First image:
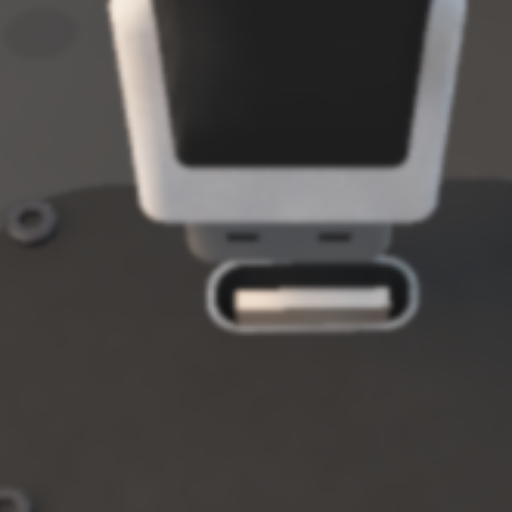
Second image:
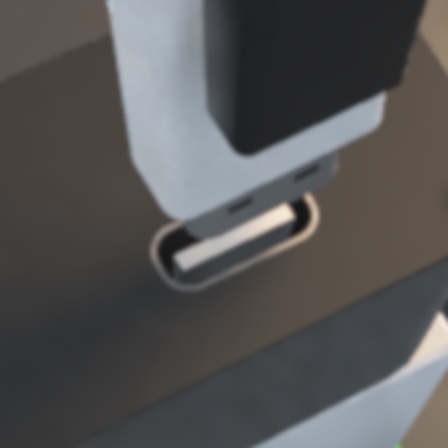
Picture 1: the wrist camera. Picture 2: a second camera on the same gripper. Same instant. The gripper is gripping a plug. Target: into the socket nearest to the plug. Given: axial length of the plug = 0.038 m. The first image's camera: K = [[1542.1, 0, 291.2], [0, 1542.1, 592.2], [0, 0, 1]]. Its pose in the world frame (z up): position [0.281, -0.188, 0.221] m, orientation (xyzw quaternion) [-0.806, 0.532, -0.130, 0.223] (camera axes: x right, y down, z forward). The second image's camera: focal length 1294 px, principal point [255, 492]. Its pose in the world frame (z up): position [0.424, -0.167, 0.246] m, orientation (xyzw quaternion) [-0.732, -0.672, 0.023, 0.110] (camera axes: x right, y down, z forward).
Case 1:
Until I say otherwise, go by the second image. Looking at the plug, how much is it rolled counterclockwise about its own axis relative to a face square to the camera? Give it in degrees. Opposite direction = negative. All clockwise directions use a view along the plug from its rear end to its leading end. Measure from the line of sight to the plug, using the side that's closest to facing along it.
30
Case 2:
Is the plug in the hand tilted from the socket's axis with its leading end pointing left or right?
Right
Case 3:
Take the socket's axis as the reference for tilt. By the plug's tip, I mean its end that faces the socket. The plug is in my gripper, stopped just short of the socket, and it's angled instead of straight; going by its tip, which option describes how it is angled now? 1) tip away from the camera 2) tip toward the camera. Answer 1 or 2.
2
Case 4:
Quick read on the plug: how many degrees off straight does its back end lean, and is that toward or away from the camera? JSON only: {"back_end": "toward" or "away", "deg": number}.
{"back_end": "away", "deg": 4}
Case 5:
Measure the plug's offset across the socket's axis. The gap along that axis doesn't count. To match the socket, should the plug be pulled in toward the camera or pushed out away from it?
Pulled in
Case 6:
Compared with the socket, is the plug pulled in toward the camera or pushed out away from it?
Pushed out
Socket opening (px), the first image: [312, 293]
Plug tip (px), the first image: [288, 232]
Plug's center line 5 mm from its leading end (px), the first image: [288, 199]
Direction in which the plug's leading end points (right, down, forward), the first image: [0.00, 0.33, 0.94]
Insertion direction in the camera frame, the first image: [0.03, 0.43, 0.90]
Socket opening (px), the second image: [235, 232]
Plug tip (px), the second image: [257, 188]
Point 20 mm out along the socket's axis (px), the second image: [248, 140]
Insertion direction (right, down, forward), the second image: [-0.08, 0.25, 0.96]
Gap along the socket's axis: 8.9 mm
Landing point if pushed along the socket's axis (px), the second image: [251, 226]
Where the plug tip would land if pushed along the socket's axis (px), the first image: [291, 293]
